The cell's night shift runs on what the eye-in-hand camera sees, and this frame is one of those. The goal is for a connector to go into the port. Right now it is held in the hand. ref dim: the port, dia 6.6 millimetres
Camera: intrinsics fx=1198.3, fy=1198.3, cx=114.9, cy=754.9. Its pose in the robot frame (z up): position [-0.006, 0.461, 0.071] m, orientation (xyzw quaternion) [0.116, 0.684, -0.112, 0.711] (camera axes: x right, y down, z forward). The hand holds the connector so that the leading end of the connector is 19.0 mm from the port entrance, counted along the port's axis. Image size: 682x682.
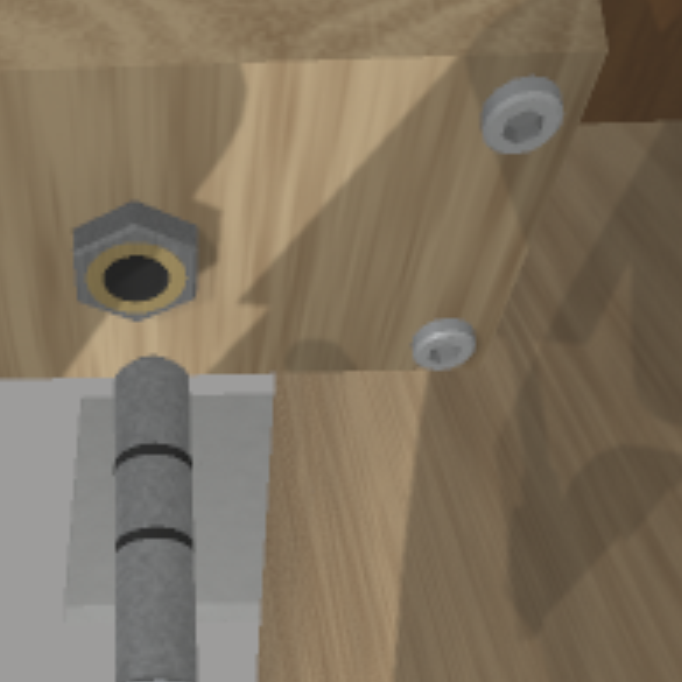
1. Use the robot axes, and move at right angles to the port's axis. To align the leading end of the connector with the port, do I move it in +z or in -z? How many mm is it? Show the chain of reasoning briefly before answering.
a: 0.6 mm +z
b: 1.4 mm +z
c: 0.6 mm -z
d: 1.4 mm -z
Move right ≈ -1.3 mm, along [0.01, 0.00, -1.00]
Move away from the camera ≈ 11.1 mm, along [1.00, 0.00, 0.01]
z: -1.3 × -1.0 + 11.1 × 0.01 = 1.4 mm
=> b

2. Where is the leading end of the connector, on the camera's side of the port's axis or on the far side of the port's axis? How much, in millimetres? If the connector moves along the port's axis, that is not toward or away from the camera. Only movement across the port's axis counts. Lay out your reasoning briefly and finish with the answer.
Tip at [151, 372], port at [136, 279]
Gap along the axis ≈ 19.0 mm
Pushed straight in, it lands at [149, 192]
Its miss has a component of 85.6 px towards the camera
Scale that way ≈ 7.72 px/mm
Offset = 85.6 / 7.72 = 11.1 mm
=> camera's side, 11.1 mm

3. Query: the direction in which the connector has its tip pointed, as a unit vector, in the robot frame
[-0.01, -1.00, 0.00]

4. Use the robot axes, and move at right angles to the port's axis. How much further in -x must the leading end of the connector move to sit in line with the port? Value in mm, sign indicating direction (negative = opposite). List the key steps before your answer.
Move right ≈ -1.3 mm, along [0.01, 0.00, -1.00]
Move away from the camera ≈ 11.1 mm, along [1.00, 0.00, 0.01]
x: -1.3 × 0.01 + 11.1 × 1.0 = 11.1 mm
=> -11.1

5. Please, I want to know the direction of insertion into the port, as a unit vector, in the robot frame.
[0.00, -1.00, 0.00]

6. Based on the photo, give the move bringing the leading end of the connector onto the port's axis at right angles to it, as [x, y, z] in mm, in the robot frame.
[11.1, 0.0, 1.5]
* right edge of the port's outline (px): [169, 278]
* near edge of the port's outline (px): [135, 255]
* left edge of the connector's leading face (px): [125, 372]
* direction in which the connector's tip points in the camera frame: [0.00, -0.95, 0.31]
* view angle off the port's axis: 50°
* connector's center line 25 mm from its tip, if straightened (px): [154, 643]
